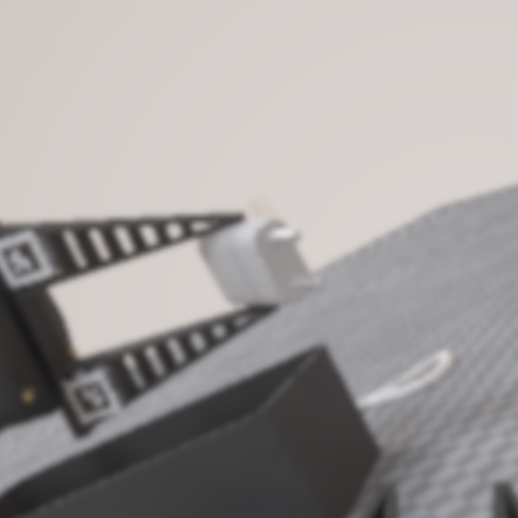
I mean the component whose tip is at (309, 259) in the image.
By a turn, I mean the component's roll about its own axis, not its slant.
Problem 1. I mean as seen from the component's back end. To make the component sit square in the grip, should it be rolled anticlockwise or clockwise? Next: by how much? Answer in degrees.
Anticlockwise, 6 degrees

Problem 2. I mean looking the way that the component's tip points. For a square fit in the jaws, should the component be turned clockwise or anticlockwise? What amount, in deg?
Anticlockwise, 6 degrees
